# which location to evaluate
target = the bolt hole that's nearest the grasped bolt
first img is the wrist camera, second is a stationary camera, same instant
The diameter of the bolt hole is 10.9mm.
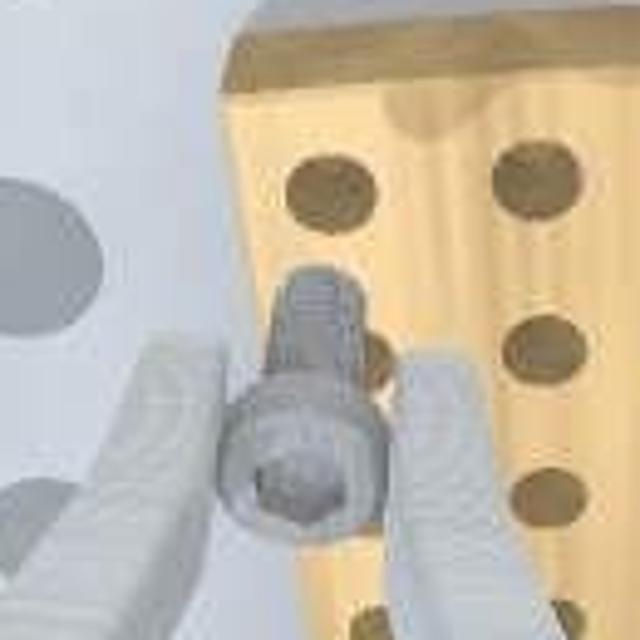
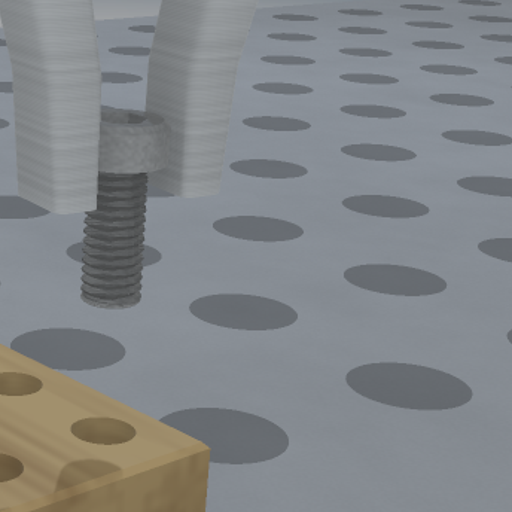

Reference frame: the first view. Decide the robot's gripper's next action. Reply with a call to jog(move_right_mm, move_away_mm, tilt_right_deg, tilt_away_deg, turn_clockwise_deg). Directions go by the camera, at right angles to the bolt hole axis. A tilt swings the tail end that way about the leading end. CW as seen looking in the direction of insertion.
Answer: jog(0.0, 0.0, 0, 0, 0)
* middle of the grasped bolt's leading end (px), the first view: (320, 302)
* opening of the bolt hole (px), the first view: (331, 195)
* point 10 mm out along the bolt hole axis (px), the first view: (326, 238)
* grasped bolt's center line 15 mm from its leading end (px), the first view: (311, 388)
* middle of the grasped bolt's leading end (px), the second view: (110, 299)
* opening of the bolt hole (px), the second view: (103, 430)
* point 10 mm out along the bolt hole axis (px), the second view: (106, 374)
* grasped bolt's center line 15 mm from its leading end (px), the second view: (115, 209)
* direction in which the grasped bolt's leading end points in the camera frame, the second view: [-0.02, 0.95, 0.30]
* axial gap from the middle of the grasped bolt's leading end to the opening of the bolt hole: 23 mm
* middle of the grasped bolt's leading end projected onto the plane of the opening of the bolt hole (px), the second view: (103, 430)
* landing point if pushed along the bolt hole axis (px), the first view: (331, 195)
